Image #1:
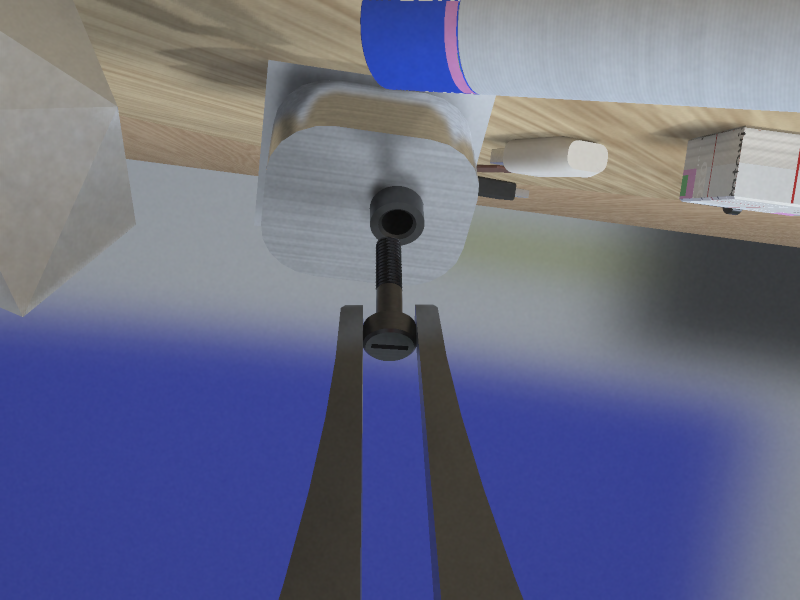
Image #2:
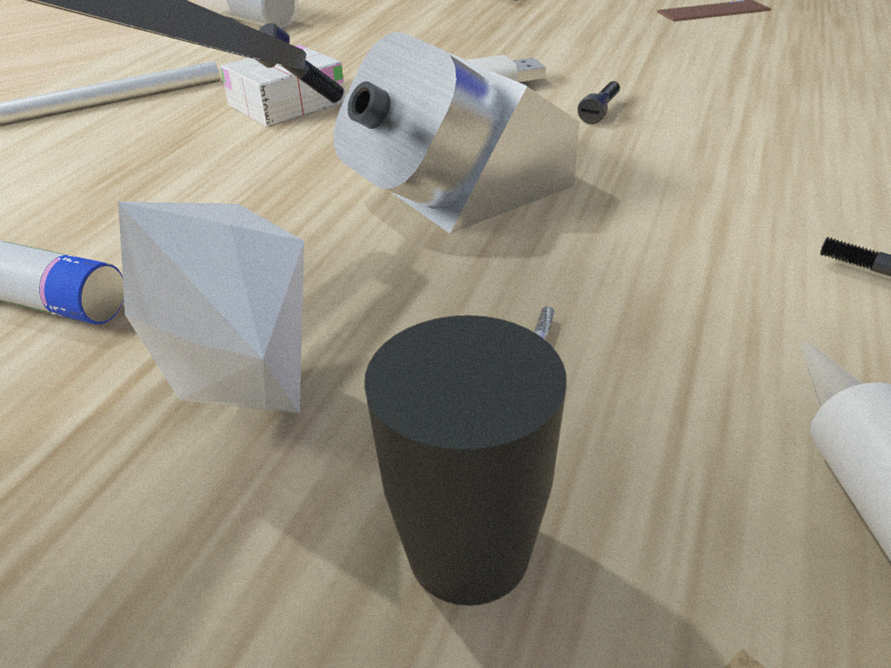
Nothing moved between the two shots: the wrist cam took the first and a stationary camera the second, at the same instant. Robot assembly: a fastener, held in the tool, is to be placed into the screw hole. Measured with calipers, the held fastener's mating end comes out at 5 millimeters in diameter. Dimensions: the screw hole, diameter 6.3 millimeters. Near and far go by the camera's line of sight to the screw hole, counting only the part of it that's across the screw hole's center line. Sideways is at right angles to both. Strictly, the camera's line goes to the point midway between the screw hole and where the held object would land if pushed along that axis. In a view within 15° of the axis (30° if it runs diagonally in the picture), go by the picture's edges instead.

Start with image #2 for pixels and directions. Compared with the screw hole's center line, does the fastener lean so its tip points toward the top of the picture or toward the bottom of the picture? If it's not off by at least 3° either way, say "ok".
Down

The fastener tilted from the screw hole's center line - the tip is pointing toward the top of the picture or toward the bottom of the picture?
Down

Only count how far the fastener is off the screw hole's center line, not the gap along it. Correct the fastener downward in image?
No

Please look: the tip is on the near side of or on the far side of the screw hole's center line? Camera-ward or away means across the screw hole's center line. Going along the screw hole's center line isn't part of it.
Near side

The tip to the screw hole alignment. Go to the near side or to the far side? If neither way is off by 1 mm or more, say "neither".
Far side

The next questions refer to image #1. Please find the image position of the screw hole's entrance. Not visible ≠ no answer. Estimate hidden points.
(397, 224)

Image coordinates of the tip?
(388, 244)

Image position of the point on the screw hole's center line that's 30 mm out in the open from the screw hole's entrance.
(401, 328)

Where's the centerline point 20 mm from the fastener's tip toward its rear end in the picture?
(389, 326)

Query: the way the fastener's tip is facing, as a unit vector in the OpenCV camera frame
[-0.02, -0.77, 0.64]

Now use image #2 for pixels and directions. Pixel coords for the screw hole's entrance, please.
(360, 101)

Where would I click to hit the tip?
(337, 95)

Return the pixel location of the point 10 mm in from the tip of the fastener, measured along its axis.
(308, 73)

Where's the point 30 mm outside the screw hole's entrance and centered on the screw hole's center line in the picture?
(264, 51)

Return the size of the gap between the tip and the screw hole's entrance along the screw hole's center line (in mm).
8.4 mm

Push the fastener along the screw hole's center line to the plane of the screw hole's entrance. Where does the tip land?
(362, 107)

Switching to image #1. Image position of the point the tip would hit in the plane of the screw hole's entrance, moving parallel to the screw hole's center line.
(387, 218)

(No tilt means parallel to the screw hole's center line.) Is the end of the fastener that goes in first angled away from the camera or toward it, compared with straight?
toward

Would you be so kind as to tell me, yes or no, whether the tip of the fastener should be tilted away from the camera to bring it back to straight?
Yes
